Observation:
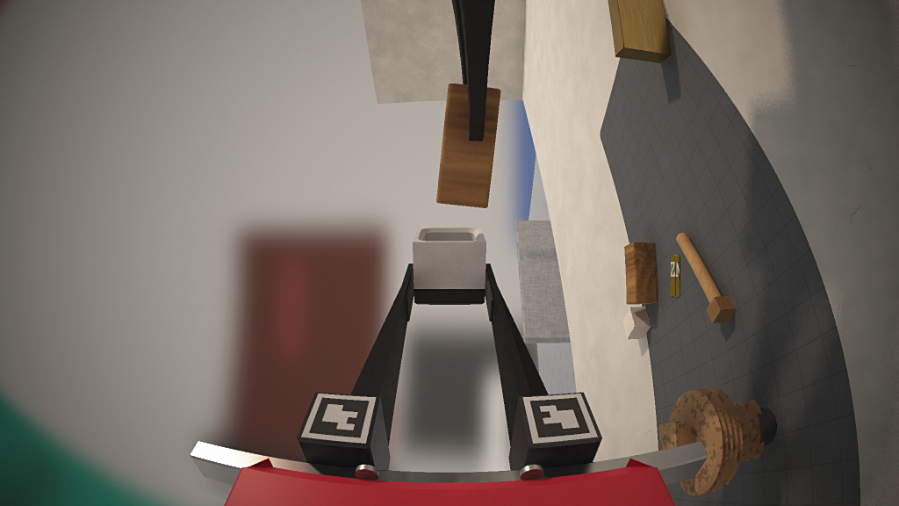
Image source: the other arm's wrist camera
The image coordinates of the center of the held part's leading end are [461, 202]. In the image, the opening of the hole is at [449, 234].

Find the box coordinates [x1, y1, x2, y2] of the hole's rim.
[421, 228, 477, 240]
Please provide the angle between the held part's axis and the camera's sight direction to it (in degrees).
83 degrees
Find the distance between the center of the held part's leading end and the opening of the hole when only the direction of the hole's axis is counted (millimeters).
15.7 mm
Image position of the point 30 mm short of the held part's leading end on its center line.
[468, 139]
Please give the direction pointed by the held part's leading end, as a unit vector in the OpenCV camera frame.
[-0.10, 0.96, 0.25]
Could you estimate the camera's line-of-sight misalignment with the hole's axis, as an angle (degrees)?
77 degrees
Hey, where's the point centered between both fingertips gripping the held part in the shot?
[473, 141]
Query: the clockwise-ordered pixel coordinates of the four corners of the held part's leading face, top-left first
[438, 197], [482, 202], [487, 208], [436, 203]
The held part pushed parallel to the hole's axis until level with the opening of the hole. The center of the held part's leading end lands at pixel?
[461, 235]
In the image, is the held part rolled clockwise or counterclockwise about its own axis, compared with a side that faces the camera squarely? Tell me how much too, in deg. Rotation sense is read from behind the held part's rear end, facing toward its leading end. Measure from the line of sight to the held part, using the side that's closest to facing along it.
Counterclockwise, 3 degrees
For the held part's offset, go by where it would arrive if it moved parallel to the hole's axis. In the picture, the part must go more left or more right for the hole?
More left
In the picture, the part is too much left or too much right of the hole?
Too much right
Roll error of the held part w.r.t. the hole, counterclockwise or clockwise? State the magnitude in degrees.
0 degrees
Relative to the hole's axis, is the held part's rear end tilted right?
Yes
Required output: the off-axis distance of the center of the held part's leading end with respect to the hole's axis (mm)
6.0 mm
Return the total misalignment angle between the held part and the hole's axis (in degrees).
6 degrees
